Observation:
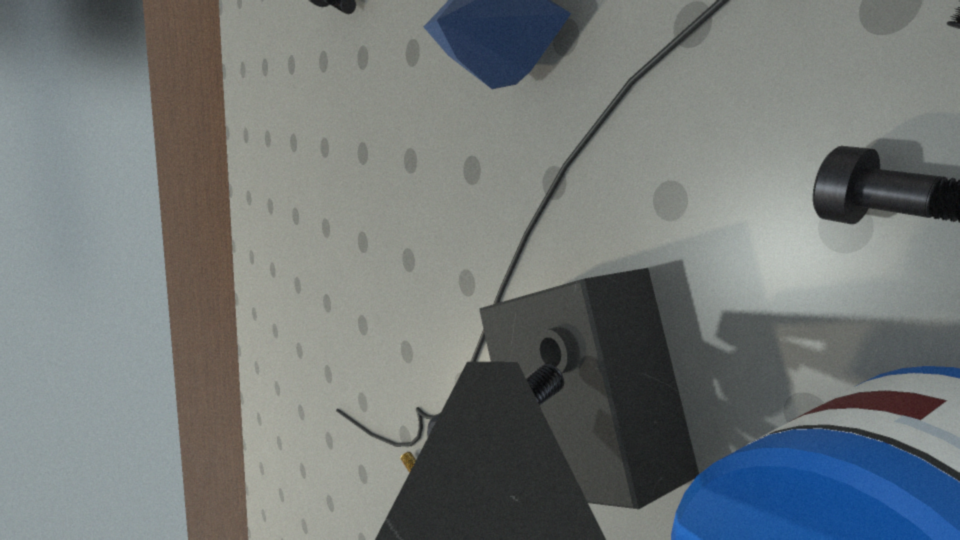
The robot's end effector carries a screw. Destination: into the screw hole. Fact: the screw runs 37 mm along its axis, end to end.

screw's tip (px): [552, 376]
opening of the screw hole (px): [550, 352]
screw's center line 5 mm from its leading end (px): [540, 385]
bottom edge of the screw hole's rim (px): [554, 367]
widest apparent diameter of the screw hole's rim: 31 px
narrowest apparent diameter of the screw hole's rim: 21 px
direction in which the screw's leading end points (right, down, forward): [0.70, -0.34, 0.63]
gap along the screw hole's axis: 6 mm
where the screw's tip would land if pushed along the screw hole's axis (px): [568, 372]
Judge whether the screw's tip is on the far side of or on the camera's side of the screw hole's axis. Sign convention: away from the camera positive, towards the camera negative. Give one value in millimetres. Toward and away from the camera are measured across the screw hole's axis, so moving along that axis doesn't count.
-5
